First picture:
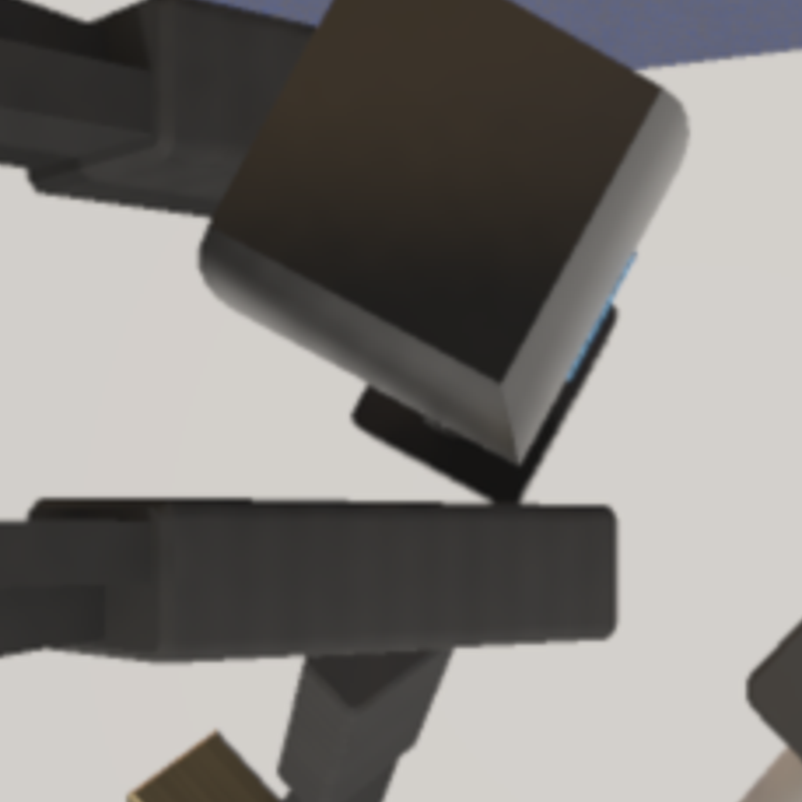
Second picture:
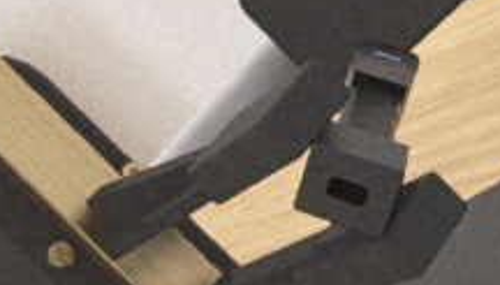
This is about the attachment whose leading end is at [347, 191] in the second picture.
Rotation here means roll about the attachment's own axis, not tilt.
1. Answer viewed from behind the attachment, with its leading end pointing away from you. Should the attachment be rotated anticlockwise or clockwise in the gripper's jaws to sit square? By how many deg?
28° anticlockwise
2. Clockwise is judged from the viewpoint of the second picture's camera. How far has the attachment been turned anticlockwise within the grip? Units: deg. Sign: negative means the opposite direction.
28
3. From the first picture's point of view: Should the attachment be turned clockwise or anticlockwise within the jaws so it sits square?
anticlockwise
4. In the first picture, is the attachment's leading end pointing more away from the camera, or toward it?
away
